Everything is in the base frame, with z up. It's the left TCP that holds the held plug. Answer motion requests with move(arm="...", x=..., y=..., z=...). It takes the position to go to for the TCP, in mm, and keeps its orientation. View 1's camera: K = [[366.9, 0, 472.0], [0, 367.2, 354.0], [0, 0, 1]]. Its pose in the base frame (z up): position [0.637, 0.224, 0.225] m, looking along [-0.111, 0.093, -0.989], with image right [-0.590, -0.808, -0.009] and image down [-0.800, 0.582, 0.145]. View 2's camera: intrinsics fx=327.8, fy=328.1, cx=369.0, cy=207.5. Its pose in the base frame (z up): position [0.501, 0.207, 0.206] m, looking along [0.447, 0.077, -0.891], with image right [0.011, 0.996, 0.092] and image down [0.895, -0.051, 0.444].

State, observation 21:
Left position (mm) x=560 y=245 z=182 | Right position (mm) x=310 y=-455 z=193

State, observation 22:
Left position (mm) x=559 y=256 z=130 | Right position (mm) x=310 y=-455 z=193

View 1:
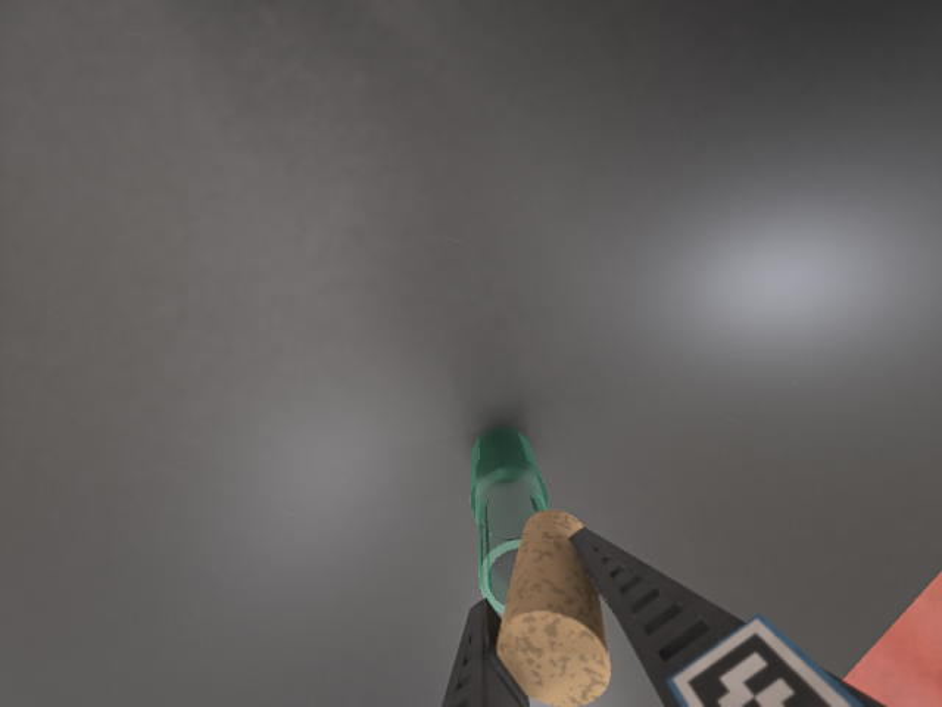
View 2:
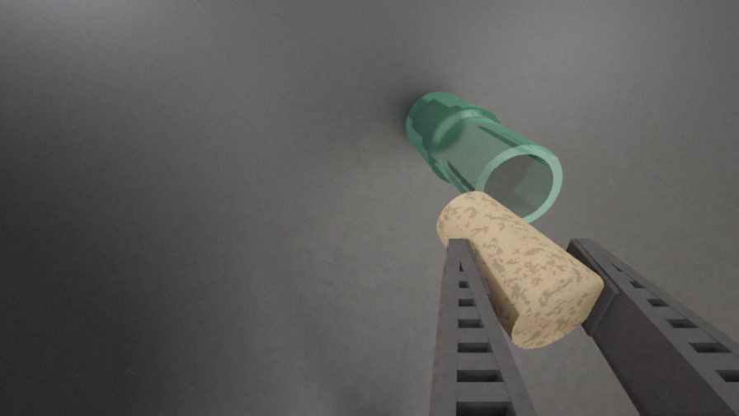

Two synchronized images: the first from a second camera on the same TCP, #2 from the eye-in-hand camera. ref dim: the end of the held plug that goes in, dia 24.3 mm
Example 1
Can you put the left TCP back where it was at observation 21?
move(arm="left", x=560, y=245, z=182)
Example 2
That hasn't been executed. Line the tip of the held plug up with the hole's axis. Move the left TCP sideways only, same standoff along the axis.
move(arm="left", x=550, y=275, z=130)
